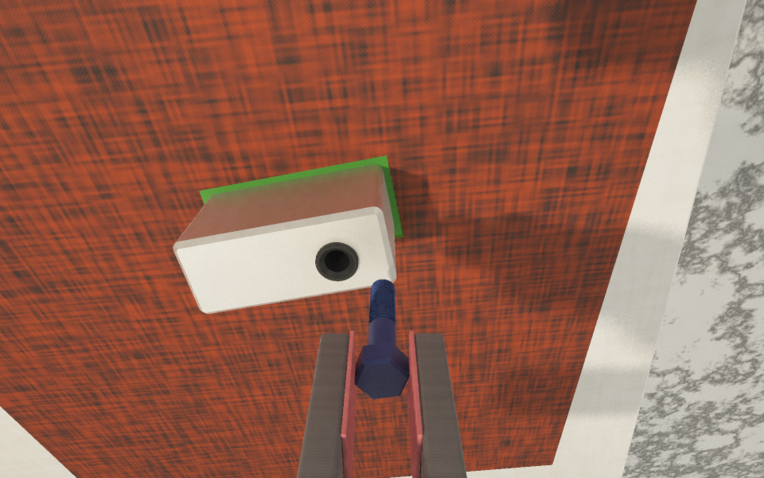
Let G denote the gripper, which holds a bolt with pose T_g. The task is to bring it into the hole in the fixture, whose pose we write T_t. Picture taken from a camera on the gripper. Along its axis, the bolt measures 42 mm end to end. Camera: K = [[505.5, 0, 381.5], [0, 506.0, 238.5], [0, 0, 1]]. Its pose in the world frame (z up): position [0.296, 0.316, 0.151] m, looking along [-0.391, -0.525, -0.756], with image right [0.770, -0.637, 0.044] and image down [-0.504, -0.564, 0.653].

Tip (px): (382, 288)
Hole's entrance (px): (336, 263)
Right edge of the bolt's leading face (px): (394, 289)
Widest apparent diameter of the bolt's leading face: 24 px
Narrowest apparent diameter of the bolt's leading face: 20 px
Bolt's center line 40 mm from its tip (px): (381, 376)
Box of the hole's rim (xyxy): [324, 252, 349, 274]
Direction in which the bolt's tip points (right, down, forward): [0.01, -0.46, 0.89]
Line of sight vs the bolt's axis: 33°
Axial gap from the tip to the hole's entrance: 1.13 cm
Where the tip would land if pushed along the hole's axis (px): (382, 270)
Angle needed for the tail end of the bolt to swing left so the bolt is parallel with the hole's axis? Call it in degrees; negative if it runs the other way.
-1
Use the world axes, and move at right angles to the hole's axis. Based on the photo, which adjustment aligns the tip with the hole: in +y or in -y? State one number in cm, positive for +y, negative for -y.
+1.19
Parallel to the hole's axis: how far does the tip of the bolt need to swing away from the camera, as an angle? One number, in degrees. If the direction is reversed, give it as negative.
-1
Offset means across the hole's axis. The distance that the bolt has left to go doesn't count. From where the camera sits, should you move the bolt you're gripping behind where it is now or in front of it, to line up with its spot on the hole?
In front
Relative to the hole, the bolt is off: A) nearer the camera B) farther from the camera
B
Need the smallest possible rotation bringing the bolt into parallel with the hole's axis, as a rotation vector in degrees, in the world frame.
[1, 0, 0]
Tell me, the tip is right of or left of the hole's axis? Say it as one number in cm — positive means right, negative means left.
+1.57
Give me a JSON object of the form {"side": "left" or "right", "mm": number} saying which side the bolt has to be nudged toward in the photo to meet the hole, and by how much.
{"side": "left", "mm": 15.7}
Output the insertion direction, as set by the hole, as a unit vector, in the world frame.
[-0.11, -0.20, -0.97]
